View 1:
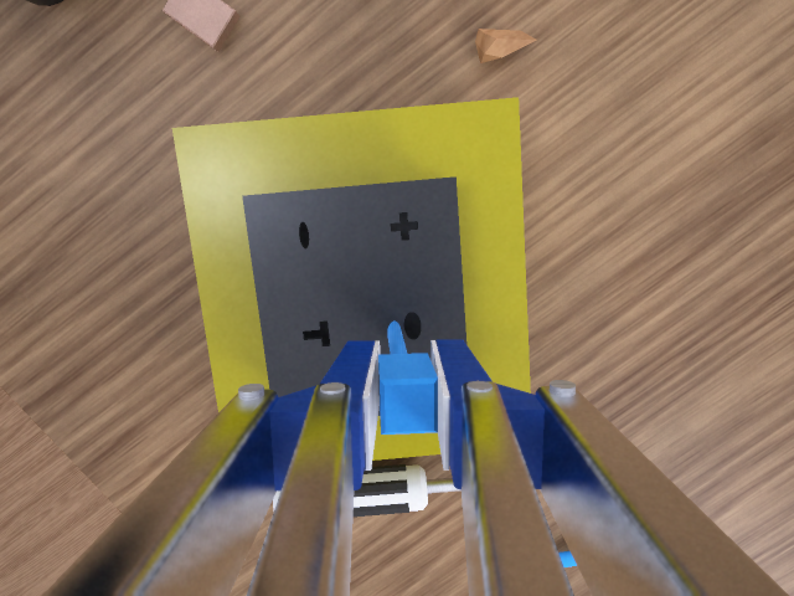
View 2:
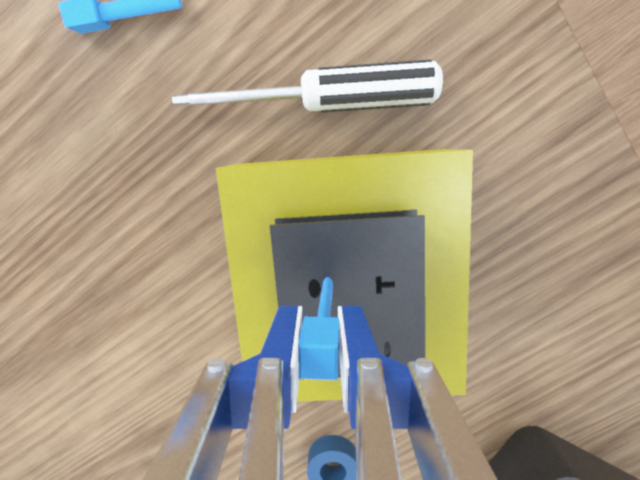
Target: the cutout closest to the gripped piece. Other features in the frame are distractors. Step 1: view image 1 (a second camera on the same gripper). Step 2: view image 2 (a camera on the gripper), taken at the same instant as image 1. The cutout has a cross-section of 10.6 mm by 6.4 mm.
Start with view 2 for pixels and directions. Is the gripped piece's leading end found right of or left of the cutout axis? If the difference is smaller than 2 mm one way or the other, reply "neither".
Right
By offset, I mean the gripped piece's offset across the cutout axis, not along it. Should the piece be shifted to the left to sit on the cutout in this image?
Yes
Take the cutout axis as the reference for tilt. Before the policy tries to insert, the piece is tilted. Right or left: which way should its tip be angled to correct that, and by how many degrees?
Left, 2 degrees
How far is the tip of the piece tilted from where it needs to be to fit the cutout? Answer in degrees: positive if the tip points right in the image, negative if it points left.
+2°
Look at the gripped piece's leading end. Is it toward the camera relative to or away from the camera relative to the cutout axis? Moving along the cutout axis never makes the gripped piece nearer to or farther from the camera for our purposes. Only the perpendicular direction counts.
Toward
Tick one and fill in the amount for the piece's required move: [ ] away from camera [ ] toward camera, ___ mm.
Away from camera, 2.8 mm
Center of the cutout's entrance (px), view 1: [412, 325]
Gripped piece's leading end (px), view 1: [394, 333]
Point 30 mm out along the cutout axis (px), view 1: [417, 348]
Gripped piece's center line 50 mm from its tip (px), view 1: [403, 379]
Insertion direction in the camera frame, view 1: [-0.02, -0.17, 0.99]
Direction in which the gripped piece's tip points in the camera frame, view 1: [-0.05, -0.17, 0.98]
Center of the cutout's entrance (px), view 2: [314, 288]
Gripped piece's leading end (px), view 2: [327, 285]
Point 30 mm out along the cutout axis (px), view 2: [311, 314]
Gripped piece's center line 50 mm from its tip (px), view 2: [321, 335]
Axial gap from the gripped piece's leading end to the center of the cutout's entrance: 1.5 mm
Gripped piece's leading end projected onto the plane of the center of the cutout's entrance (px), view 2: [327, 284]
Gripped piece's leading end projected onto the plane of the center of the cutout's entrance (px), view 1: [394, 332]
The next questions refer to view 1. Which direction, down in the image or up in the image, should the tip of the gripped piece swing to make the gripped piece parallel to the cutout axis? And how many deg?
0°
